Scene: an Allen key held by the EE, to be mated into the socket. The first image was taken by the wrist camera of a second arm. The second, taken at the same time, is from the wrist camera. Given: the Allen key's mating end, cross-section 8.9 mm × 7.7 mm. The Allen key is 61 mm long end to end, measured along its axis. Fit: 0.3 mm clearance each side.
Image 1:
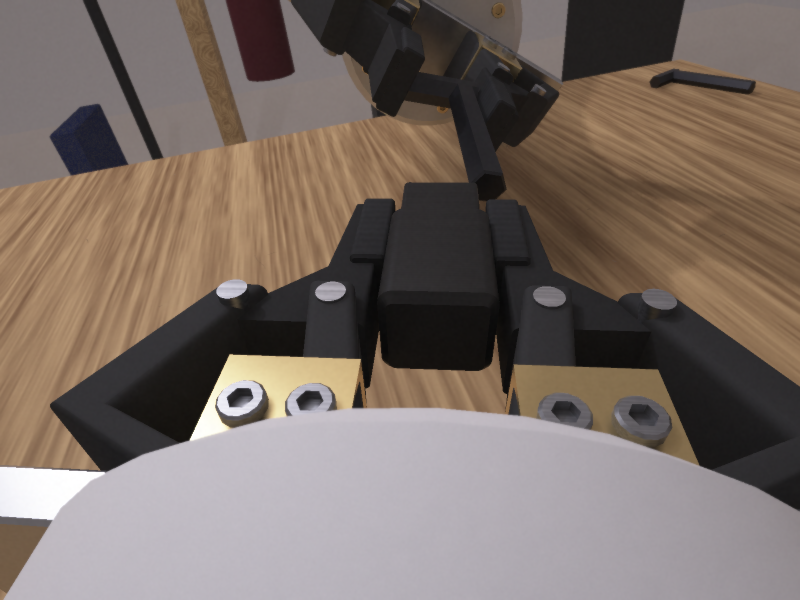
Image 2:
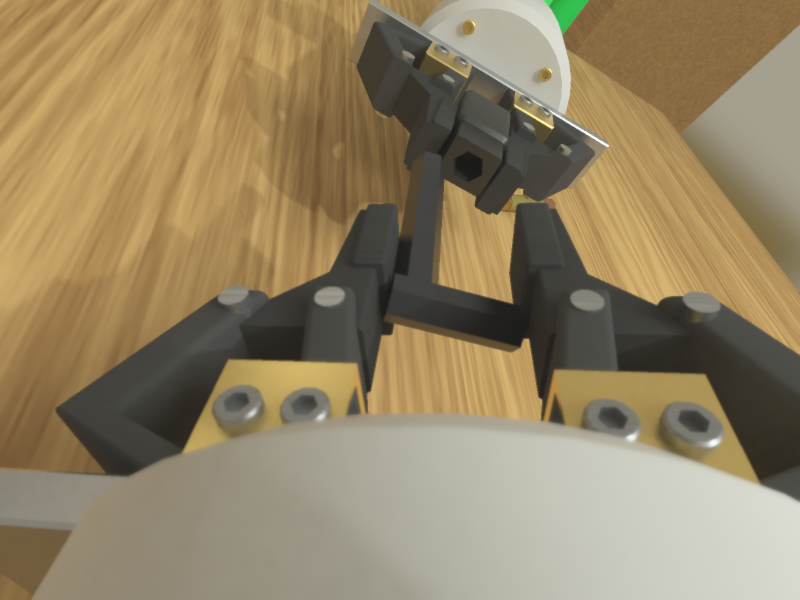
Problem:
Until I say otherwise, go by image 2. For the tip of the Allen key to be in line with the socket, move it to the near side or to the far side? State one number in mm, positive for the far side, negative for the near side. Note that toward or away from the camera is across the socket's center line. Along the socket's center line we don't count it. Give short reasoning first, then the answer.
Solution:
Image 2: tip at (429, 165), socket at (467, 167)
Image 1: tip at (488, 187), socket at (440, 211)
Let g be the gap along the axis, d the offset away from image 2's camera, and s the offset to the right in image 2
s ≈ -10.5 mm
In image 2 it looks 1.5 mm out along the axis: 0.42 g + 0.91 d + 0.08 s = 1.5
In image 1 it looks 5.5 mm out along the axis: 0.5 g - 0.83 d + 0.22 s = 5.5
Solving: g = 11.3 mm, d = -2.6 mm
Answer: 2.6

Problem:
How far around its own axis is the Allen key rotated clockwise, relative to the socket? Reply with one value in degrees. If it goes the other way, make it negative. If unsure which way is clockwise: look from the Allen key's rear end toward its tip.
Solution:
-12

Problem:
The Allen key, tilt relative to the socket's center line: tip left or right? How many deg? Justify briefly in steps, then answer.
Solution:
Tip at (429, 165)
50 mm back along its center line: (415, 279)
If it were straight, that would be at (389, 276)
The difference has a component of 26.1 px right
At about 5.25 px/mm, that's 26.1 / 5.25 = 5.0 mm
Its rear end leans asin(5.0 / 50) = 6° that way, so its tip points left
Answer: 6° left
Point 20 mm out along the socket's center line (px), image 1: (441, 169)
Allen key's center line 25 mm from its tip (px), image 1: (474, 139)
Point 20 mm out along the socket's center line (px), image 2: (460, 200)
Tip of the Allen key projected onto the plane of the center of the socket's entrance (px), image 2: (434, 149)
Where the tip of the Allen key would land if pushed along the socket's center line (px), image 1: (491, 213)
